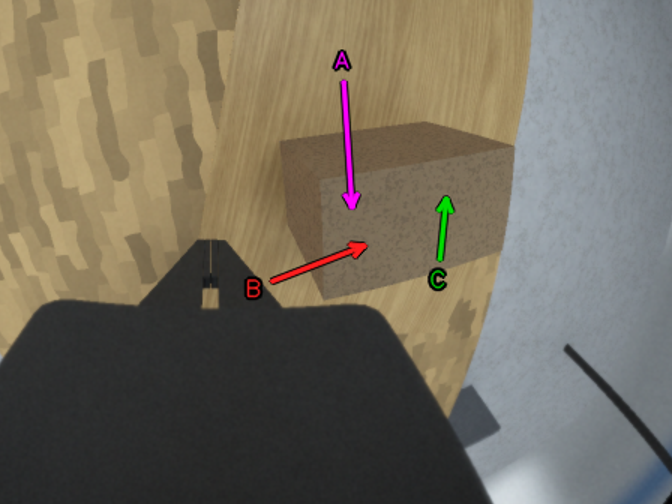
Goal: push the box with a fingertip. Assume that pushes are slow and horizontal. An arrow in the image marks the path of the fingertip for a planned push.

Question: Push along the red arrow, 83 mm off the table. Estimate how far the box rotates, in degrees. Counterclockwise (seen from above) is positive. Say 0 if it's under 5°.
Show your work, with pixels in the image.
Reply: The push goes from (272, 281) to (363, 246).
In the image, it goes mostly right.
The center of mass is at (390, 192). Projected to the push's height, it's at (425, 217).
The push's line passes through the center of mass.
Pushing right, through the center of mass, slides it with almost no turn.
Answer: 0
